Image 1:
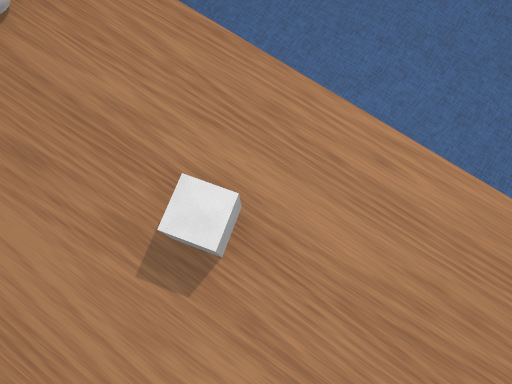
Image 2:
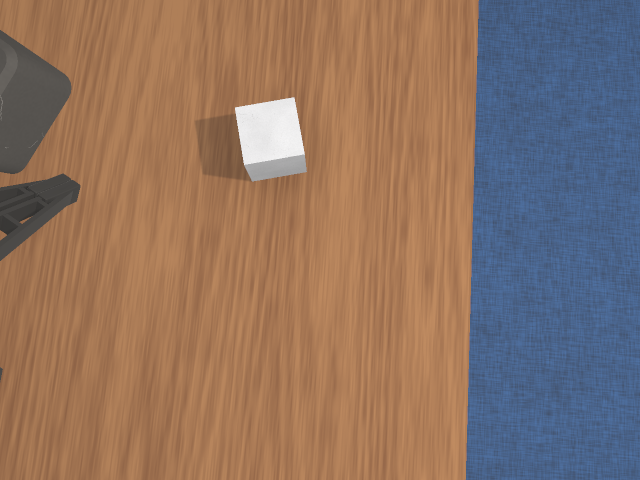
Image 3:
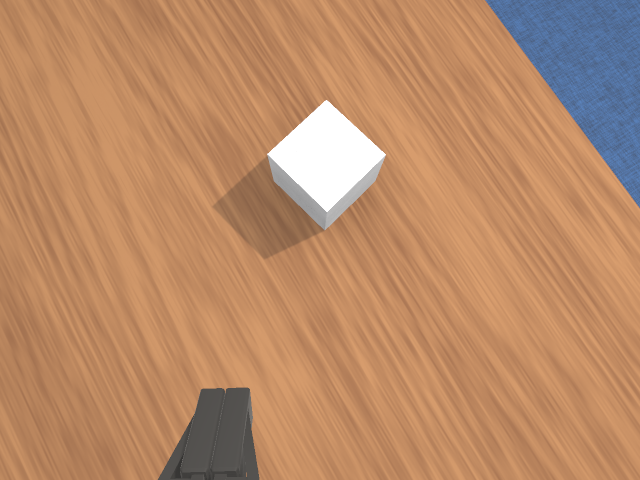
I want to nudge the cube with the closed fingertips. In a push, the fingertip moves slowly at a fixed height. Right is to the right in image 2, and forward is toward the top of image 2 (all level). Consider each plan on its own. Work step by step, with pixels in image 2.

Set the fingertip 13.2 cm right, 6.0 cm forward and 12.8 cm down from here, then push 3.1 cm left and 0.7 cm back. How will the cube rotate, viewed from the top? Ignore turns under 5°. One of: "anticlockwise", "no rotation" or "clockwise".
Center of mass: (272, 141)
Path: (340, 152) to (297, 161)
Looking along the push, its line passes 2.2 cm left of the center of mass.
Pushing on the left turns it clockwise.
Answer: clockwise

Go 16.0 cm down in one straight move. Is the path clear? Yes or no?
Path of the gripper's tip: (70, 187) to (166, 242)
Height above the table: 15.7 cm to -0.3 cm
After 15.4 cm, a finger hits the table at (167, 248).
Answer: No
